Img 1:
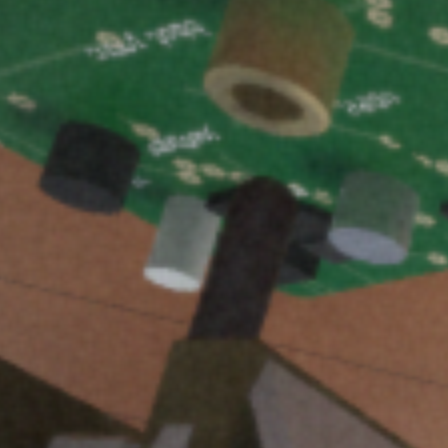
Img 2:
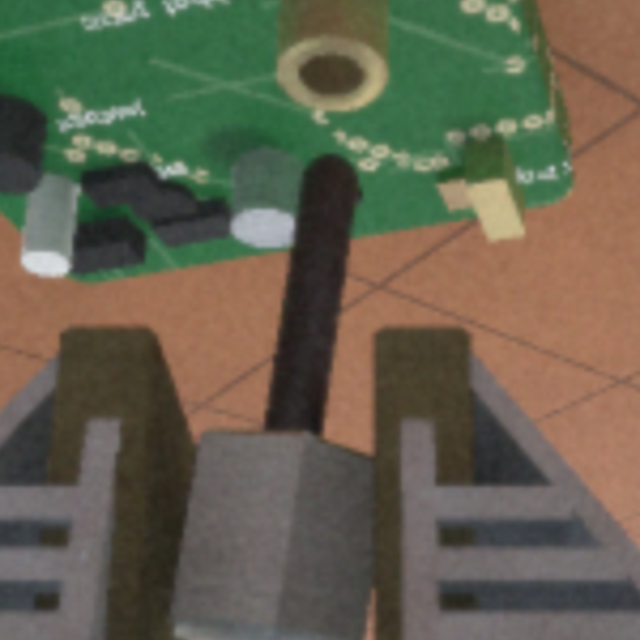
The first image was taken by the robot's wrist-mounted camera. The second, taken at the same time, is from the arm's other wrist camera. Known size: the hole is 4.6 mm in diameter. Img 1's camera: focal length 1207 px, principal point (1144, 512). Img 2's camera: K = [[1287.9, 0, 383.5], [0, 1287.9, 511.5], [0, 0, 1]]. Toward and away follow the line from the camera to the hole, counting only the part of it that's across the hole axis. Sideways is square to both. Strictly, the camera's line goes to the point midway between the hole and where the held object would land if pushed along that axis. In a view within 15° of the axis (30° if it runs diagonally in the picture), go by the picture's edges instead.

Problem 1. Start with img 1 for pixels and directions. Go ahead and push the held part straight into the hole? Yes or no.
No. Tilt the held part's rear end 10 degrees to the near side, pivoting on its leading end. Move the held part 0.16 cm left and 0.17 cm to the near side. Then guide it straight in.
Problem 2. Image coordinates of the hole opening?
(266, 107)
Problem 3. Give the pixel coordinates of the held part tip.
(273, 179)
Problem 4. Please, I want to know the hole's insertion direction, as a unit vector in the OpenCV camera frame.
[0.00, -0.94, 0.35]
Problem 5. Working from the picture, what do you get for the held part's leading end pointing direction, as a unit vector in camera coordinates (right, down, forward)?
[0.13, -0.97, 0.22]
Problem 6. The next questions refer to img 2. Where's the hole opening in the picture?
(331, 80)
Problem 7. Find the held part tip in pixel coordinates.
(333, 157)
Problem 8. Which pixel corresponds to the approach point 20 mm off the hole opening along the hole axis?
(327, 336)
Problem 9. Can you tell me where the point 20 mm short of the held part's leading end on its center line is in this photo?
(292, 430)
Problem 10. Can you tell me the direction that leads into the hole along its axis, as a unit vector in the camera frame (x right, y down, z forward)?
[0.00, -0.94, 0.35]
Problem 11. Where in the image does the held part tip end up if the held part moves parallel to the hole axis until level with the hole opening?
(334, 101)
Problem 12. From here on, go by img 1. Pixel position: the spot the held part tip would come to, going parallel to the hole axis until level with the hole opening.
(289, 127)
